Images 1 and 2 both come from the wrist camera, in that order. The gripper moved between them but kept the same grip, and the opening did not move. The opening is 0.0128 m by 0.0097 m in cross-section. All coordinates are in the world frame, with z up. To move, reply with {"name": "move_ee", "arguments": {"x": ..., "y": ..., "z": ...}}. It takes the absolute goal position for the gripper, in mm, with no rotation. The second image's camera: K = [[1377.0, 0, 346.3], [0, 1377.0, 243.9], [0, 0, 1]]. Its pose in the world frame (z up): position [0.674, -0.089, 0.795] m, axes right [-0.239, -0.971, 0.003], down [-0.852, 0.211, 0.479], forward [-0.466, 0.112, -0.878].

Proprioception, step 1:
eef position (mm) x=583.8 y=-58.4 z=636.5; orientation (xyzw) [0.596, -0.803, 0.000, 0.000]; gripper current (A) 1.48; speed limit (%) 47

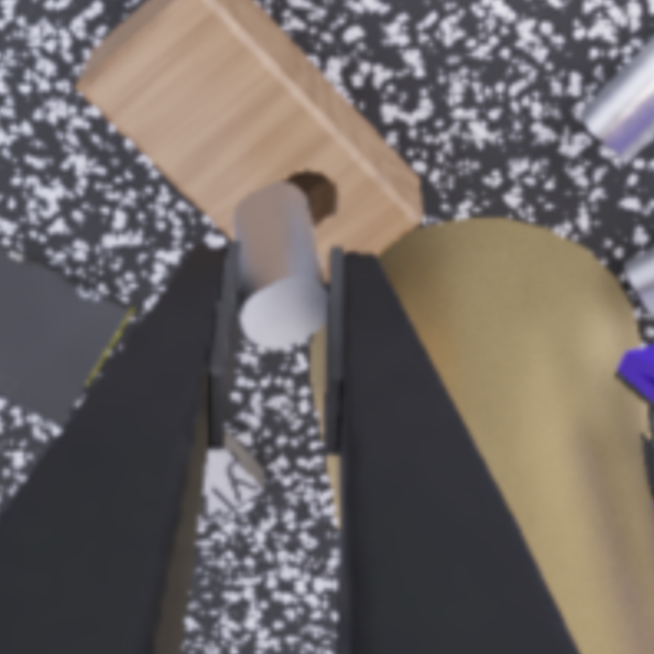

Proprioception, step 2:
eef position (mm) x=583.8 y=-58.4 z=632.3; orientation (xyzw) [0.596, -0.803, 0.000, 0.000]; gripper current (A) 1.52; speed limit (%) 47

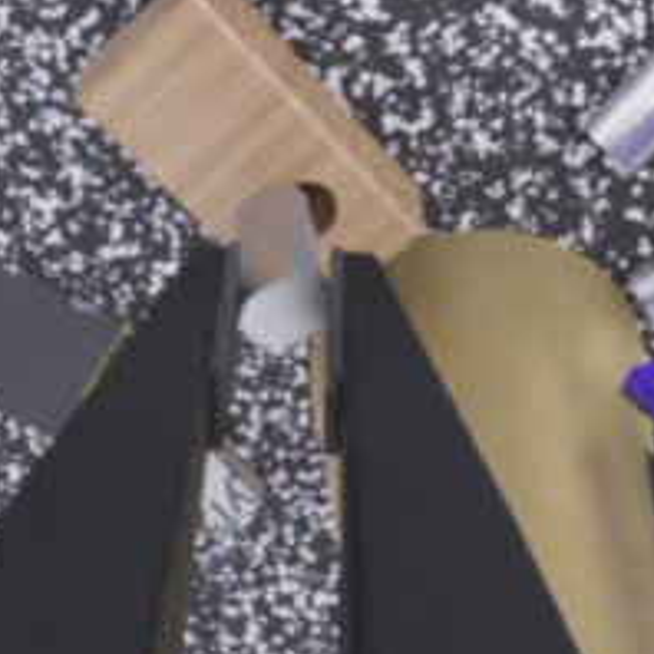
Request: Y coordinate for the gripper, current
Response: -58.4
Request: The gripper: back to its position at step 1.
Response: {"name": "move_ee", "arguments": {"x": 583.8, "y": -58.4, "z": 636.5}}
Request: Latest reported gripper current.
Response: 1.52 A
